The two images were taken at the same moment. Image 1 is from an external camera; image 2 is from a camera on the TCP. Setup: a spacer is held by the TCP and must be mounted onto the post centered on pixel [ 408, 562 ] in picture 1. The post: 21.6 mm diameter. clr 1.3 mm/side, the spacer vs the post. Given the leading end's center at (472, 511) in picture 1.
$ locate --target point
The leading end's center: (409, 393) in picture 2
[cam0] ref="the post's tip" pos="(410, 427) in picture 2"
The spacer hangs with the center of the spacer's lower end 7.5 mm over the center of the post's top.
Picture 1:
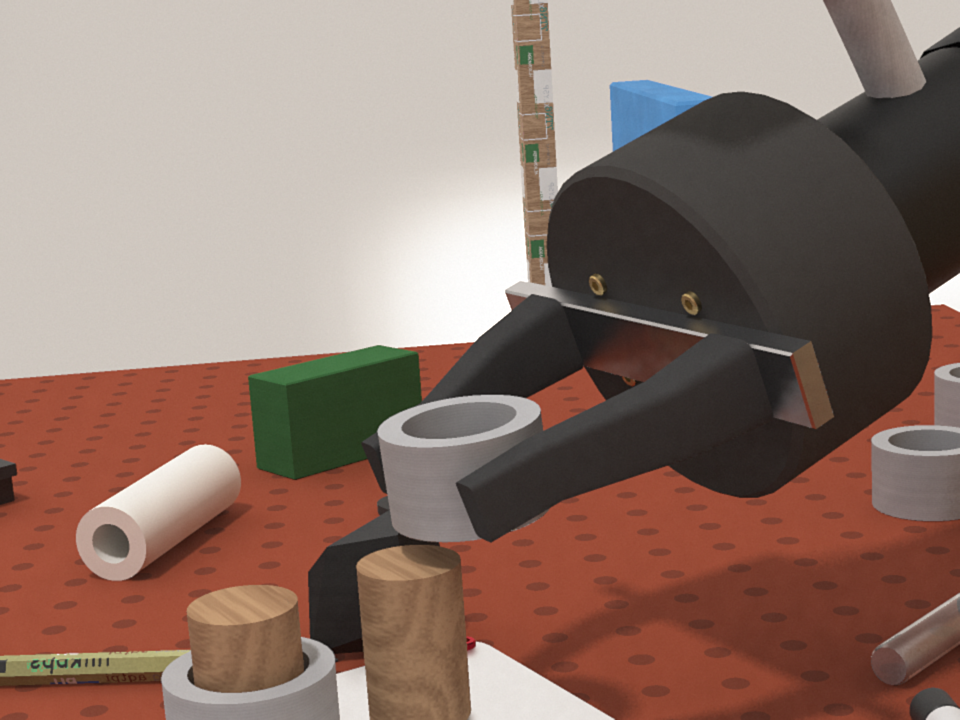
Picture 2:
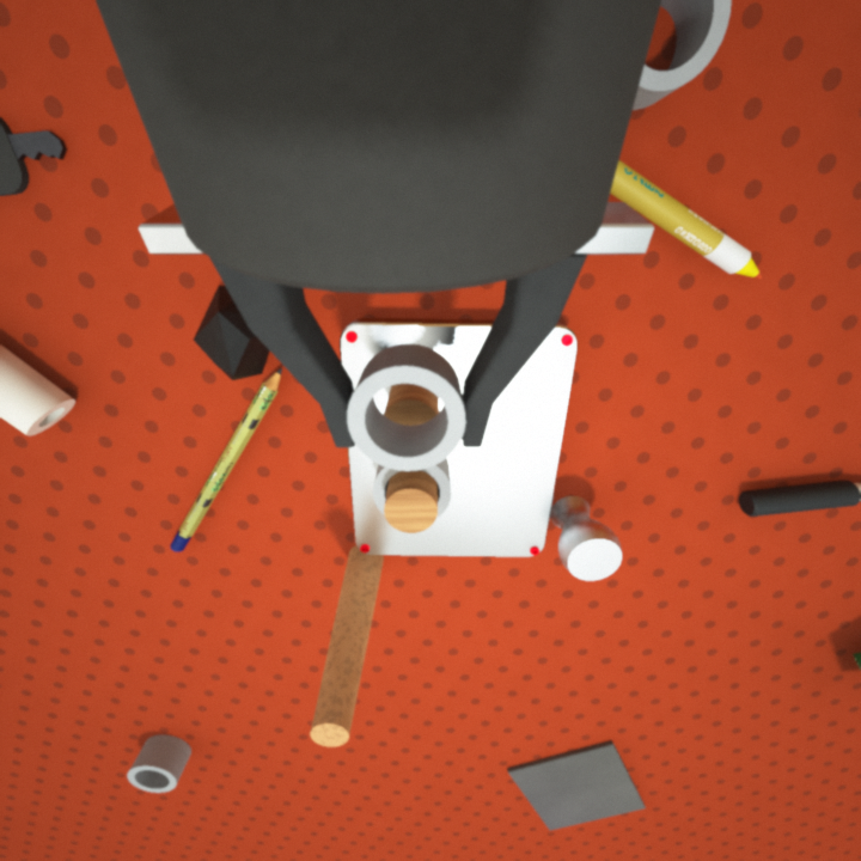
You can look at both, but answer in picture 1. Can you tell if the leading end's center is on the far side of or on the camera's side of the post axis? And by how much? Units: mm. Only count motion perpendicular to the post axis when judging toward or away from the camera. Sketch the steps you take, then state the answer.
Picture 1: leading end at (472, 511), post at (408, 562)
Picture 2: leading end at (409, 393), post at (410, 427)
Let g be the gap along the axis, d the offset away from picture 1's camera, and s the offset to the right in picture 1
s ≈ 14.0 mm
In picture 1 it looks 9.4 mm out along the axis: 0.94 g + 0.33 d - 0.01 s = 9.4
In picture 2 it looks -1.5 mm across the axis (right is positive): -0.93 d + 0.37 s = -1.5
Solving: g = 7.6 mm, d = 7.2 mm
So: Far side, 7.2 mm
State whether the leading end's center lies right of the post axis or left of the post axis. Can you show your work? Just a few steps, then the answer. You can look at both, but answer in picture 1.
Leading end at (472, 511), post at (408, 562)
Gap along the axis ≈ 7.5 mm
Pushed straight on, it lands at (474, 545)
Its miss has a component of 67.0 px right
Scale that way ≈ 4.79 px/mm
Offset = 67.0 / 4.79 = 14.0 mm
So: Right
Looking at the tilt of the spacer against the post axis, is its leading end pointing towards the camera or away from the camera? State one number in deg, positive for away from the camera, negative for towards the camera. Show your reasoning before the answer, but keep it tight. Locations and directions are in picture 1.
If it were straight, the spacer would be seen about 72° from end-on
It's seen about 70° from end-on
Its tail end leans 72 - 70 = 2° towards the camera, so its leading end points away from the camera
So: 2
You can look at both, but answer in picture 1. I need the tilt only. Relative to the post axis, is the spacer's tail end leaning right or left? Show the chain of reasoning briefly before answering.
Leading end at (472, 511)
20 mm back along its center line: (459, 421)
If it were straight, that would be at (465, 419)
The difference has a component of 6.9 px left
At about 4.82 px/mm, that's 6.9 / 4.82 = 1.4 mm
Its tail end leans asin(1.4 / 20) = 4° that way, so its leading end points right
So: Left
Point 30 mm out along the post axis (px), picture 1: (397, 422)
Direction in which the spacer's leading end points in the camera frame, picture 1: [0.13, 0.96, 0.25]
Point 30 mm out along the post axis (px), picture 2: (406, 468)
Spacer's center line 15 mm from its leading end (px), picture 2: (407, 413)
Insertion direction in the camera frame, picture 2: [0.00, -0.41, 0.91]
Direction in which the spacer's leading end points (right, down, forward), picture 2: [0.00, -0.49, 0.87]
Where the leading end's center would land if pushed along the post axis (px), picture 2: (410, 386)
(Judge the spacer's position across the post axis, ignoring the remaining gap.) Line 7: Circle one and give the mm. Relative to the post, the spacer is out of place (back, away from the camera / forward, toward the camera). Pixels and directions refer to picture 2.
Forward, toward the camera, 15.7 mm
